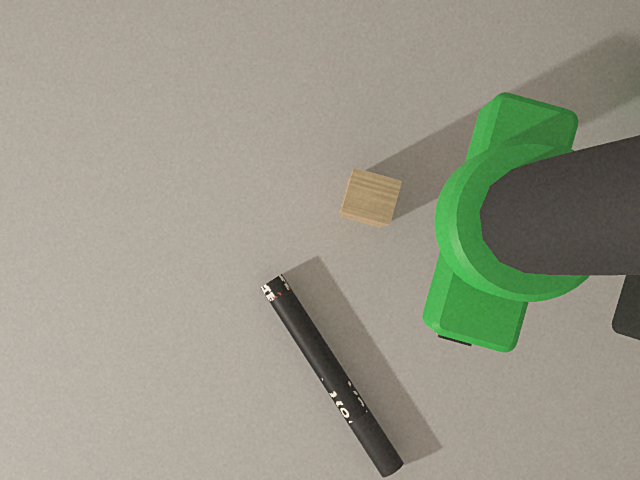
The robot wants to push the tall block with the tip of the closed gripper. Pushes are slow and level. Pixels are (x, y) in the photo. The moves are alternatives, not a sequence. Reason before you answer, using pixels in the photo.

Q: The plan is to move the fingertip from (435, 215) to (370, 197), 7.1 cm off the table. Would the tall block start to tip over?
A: Center of mass: (367, 200)
The push is 7.1 cm up, and the edge of the base is 1.3 cm past the center of mass.
Tipping takes table friction over about 0.2, and most tables have more.
Answer: Yes

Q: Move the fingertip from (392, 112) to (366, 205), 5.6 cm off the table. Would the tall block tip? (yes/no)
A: Center of mass: (367, 200)
The push is 5.6 cm up, and the edge of the base is 1.2 cm past the center of mass.
Tipping takes table friction over about 0.2, and most tables have more.
Answer: yes
